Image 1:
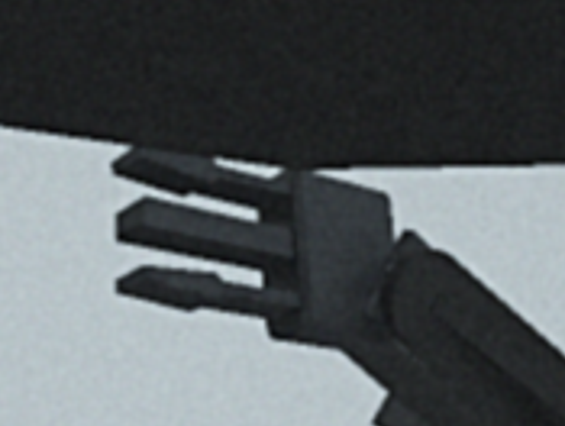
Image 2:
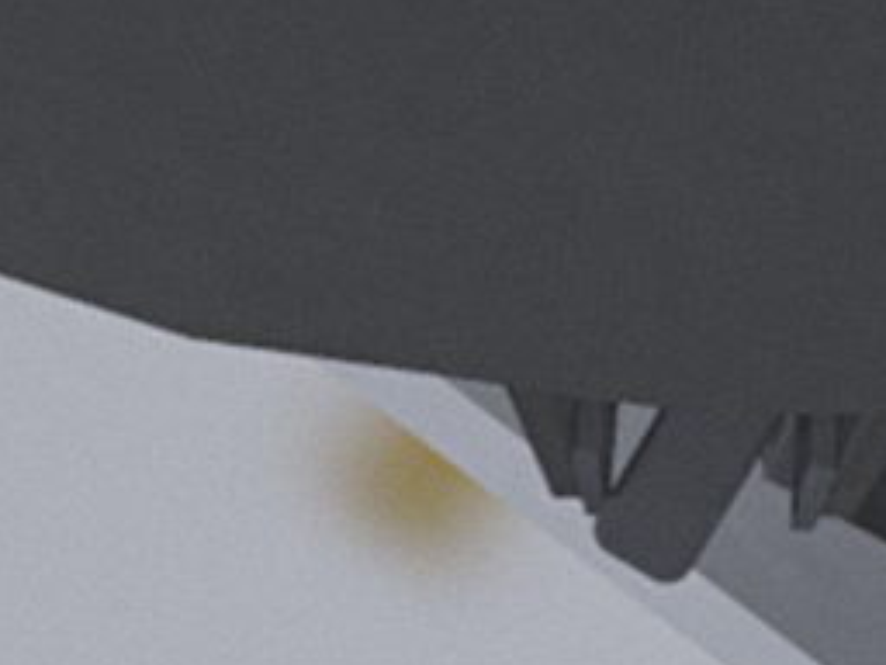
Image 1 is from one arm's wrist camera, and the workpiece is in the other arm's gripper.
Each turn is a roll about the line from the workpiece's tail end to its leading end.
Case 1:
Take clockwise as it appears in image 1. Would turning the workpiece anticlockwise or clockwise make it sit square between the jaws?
clockwise
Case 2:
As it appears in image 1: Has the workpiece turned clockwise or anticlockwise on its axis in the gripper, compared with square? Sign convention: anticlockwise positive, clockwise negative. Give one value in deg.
27
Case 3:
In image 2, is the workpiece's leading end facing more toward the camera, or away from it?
away
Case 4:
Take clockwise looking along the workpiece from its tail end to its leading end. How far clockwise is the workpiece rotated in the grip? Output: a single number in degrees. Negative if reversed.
27
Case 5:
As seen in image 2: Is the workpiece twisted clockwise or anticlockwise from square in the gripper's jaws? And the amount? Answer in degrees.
clockwise, 27°
